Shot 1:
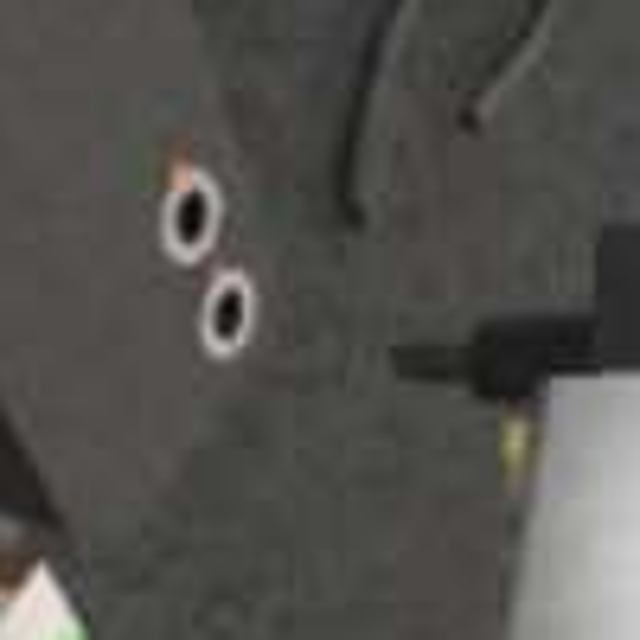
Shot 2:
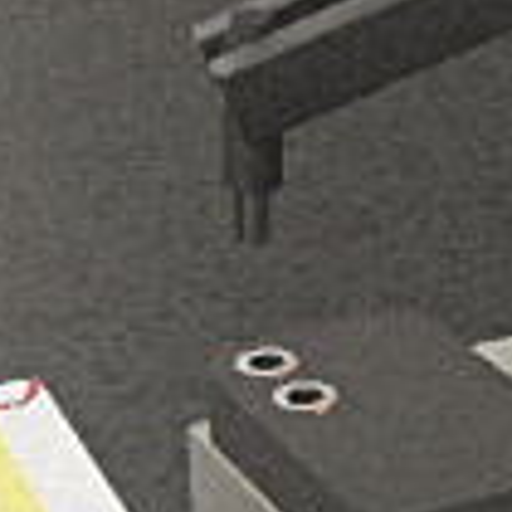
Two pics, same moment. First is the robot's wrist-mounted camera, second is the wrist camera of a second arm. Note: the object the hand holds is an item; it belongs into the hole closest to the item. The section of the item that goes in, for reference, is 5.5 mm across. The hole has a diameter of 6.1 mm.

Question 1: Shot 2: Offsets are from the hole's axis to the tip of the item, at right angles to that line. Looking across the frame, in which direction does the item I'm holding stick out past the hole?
To the left.
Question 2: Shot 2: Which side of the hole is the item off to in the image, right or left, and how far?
Left, 2 mm
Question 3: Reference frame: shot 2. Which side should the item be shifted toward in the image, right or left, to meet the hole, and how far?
Right, 2 mm
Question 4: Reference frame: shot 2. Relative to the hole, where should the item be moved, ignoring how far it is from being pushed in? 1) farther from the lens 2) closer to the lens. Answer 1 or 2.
2
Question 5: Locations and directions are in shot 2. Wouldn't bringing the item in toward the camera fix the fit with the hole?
Yes
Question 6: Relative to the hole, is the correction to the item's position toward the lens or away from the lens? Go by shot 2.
Toward the lens
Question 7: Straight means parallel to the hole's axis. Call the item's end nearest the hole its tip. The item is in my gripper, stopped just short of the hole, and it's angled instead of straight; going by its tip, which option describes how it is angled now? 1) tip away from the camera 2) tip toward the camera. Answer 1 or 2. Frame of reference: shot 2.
1
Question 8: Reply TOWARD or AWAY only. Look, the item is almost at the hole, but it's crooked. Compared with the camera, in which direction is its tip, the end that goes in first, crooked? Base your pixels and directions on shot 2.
AWAY
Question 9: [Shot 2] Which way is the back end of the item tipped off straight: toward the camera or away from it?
The back end is tipped toward the camera.
